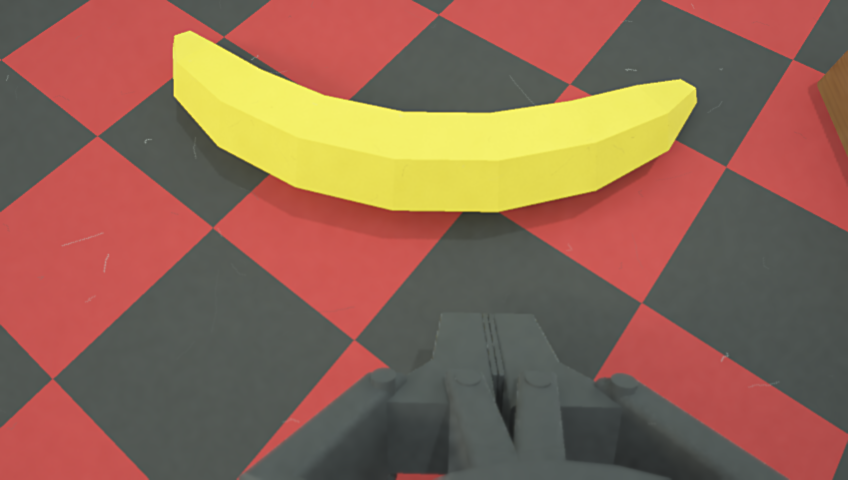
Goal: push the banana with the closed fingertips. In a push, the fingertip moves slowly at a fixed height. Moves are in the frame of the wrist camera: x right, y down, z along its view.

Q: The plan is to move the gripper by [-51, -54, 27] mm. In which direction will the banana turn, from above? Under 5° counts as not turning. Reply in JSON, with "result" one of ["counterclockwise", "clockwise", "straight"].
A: {"result": "clockwise"}

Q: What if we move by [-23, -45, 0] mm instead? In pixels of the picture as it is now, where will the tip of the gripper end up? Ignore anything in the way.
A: [389, 152]

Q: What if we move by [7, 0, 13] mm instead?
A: [507, 332]

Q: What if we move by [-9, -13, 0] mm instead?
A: [446, 287]

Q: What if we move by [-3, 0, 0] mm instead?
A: [473, 342]

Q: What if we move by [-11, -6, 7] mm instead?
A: [437, 314]
